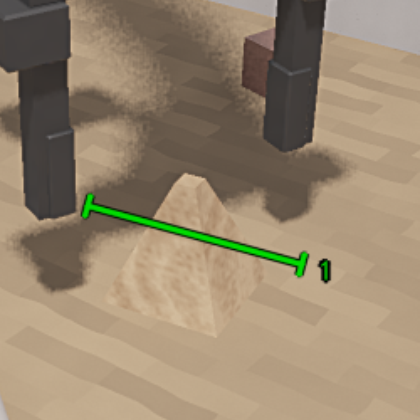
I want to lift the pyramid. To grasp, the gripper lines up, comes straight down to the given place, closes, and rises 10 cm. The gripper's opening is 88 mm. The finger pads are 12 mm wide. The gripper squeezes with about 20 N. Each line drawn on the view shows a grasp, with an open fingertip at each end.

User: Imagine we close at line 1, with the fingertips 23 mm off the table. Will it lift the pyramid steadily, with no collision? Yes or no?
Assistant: Yes
